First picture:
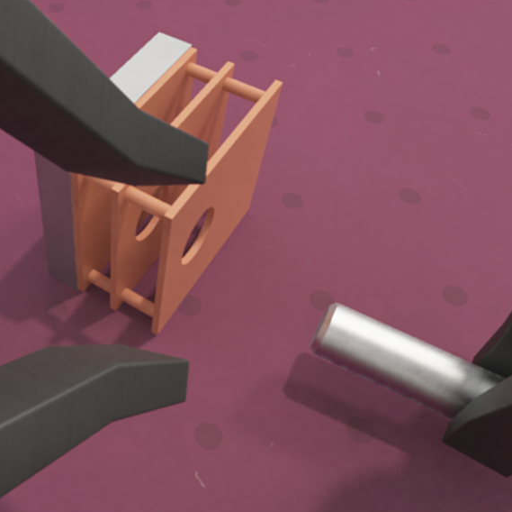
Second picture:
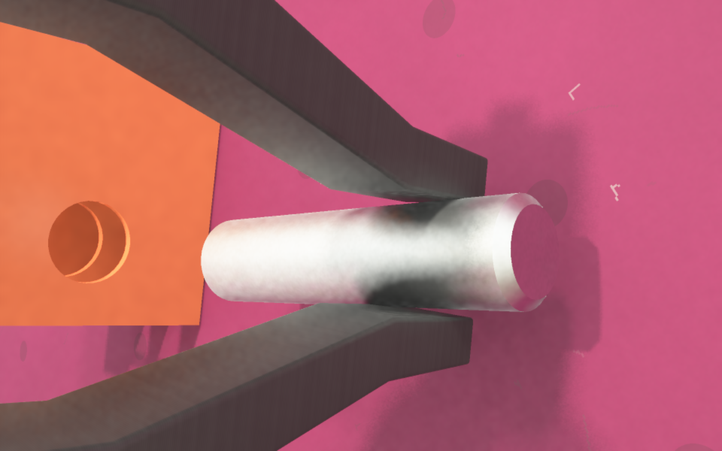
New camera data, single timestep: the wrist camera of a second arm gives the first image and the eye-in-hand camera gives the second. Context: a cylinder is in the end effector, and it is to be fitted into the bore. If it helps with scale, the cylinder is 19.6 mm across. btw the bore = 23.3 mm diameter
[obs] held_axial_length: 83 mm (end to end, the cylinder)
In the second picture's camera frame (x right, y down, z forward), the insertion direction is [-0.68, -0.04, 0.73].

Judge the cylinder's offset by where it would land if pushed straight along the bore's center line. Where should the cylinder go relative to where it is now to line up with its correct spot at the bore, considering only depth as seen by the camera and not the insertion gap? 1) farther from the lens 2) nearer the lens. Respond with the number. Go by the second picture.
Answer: 2

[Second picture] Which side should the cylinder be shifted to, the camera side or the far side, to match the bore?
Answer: The camera side, 14.1 mm.

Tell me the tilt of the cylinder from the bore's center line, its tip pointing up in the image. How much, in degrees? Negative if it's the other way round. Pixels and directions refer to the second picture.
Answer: -6

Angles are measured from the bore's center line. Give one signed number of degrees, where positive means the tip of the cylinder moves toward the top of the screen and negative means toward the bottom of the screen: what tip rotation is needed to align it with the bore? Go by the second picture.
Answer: 6

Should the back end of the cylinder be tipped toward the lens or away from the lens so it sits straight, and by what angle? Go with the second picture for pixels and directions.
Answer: Toward the lens, 3°

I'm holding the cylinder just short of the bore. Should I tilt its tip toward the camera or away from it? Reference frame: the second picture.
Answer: Away from the camera.

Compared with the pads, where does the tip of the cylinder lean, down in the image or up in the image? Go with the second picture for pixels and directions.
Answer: down
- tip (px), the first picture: [319, 325]
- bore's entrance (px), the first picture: [198, 235]
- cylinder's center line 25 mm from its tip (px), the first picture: [391, 358]
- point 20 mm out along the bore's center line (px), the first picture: [248, 261]
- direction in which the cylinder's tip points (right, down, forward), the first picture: [-0.87, -0.41, 0.27]
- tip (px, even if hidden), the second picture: [230, 260]
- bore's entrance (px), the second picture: [90, 242]
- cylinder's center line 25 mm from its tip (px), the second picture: [298, 258]
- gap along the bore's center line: 50.4 mm
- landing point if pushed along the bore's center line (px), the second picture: [137, 247]
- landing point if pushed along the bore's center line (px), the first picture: [193, 259]
